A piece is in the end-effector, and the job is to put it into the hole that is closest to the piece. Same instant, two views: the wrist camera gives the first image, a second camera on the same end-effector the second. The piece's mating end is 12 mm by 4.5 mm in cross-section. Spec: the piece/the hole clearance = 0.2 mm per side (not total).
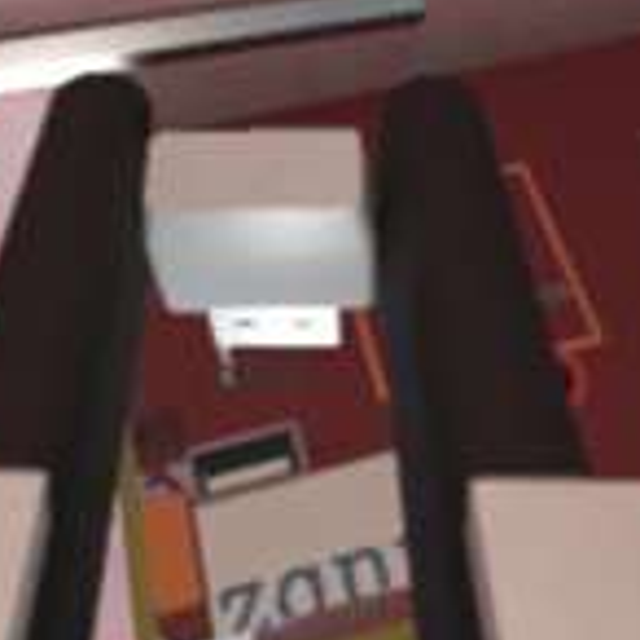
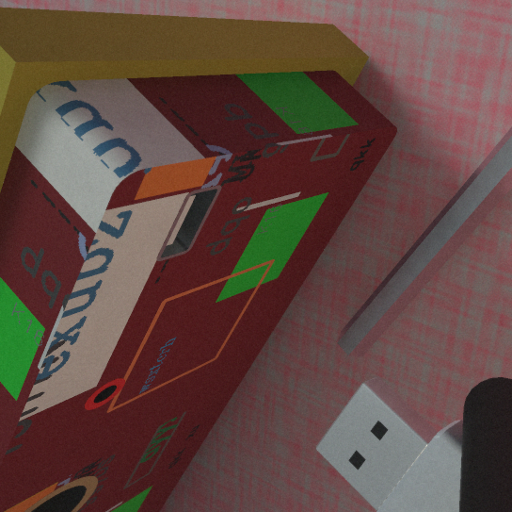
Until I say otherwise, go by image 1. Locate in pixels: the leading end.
(278, 320)
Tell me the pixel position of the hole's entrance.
(246, 464)
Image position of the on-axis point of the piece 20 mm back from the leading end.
(263, 231)
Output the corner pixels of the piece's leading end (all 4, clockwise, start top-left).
(218, 297), (338, 295), (340, 344), (215, 346)
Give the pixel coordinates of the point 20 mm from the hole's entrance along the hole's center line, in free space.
(246, 394)
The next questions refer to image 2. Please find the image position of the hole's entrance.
(188, 223)
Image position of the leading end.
(346, 411)
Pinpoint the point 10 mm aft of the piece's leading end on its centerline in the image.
(399, 463)
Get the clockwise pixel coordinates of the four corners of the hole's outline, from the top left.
(190, 194), (218, 188), (187, 249), (159, 258)
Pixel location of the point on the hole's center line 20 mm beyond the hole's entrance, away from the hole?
(283, 321)
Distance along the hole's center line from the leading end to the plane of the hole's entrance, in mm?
34 mm
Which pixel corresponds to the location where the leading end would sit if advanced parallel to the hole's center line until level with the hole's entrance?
(183, 239)
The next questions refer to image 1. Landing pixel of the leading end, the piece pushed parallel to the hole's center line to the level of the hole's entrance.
(273, 452)
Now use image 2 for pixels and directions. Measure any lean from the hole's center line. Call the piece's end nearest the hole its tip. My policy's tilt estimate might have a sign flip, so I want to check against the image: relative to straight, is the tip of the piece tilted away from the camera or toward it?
The tip is tilted away from the camera.
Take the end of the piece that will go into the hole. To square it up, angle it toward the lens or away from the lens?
Toward the lens
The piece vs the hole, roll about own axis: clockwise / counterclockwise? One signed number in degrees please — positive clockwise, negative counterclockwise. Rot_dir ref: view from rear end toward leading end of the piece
14
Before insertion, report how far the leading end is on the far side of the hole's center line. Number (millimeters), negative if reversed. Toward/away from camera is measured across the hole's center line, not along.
3
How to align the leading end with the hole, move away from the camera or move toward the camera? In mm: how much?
3 mm toward
